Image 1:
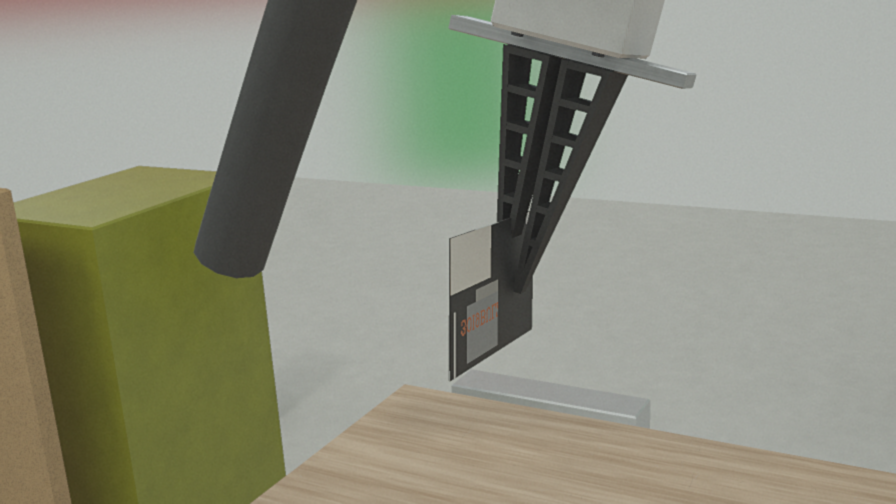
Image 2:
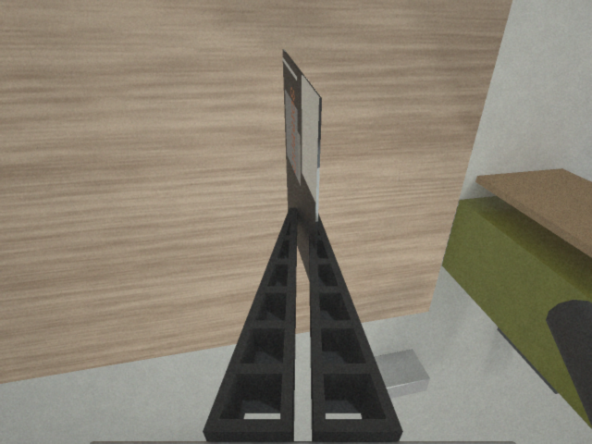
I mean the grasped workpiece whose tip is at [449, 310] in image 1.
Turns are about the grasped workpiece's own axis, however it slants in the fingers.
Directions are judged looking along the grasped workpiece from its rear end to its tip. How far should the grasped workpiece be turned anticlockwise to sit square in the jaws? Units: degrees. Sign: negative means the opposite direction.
14
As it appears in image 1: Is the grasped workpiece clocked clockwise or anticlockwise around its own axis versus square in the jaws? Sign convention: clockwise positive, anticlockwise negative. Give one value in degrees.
-14
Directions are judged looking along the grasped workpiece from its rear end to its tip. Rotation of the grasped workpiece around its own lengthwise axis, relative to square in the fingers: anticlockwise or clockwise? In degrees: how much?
Clockwise, 14°
